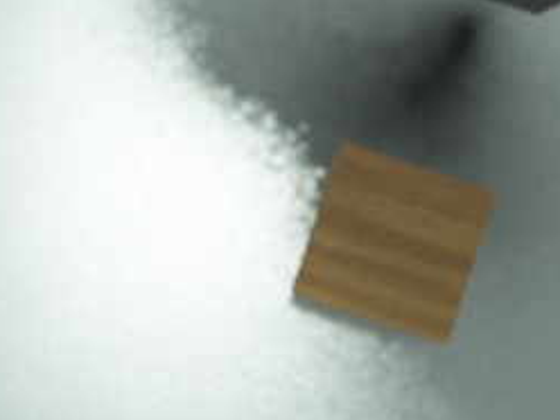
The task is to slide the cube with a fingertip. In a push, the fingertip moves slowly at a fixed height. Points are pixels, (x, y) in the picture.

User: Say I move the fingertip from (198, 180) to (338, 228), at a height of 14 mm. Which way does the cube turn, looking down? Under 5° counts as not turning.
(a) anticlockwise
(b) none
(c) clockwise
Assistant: b
